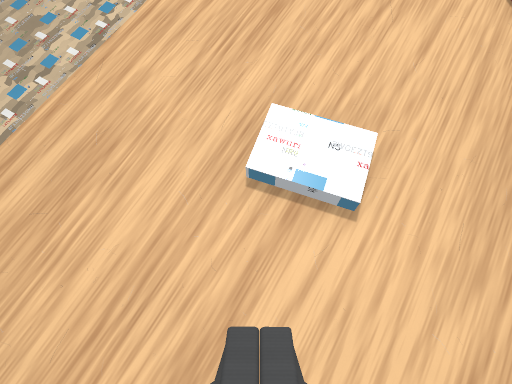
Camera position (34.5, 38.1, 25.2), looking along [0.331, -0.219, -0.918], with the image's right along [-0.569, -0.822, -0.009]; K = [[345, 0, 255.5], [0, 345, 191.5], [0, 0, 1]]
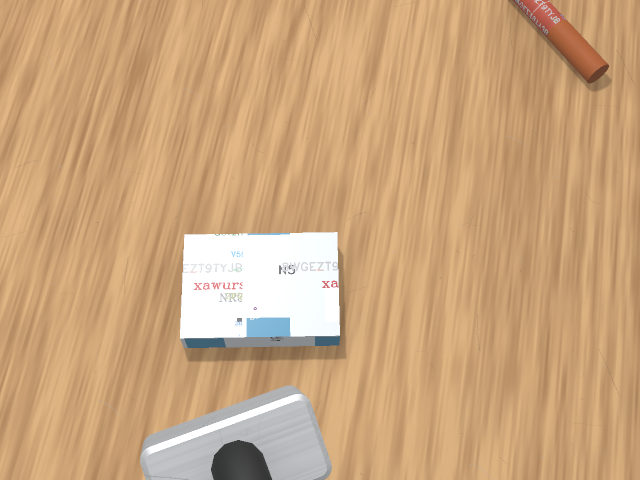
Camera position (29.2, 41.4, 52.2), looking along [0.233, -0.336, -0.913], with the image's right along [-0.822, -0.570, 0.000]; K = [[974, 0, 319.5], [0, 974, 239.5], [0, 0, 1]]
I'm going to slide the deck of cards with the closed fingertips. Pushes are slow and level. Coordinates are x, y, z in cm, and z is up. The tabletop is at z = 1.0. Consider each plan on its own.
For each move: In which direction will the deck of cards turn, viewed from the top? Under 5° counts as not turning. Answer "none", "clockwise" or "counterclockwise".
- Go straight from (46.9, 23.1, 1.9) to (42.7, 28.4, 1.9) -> counterclockwise
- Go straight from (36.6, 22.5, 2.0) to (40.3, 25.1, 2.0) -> none
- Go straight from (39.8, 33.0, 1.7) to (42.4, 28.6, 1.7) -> none
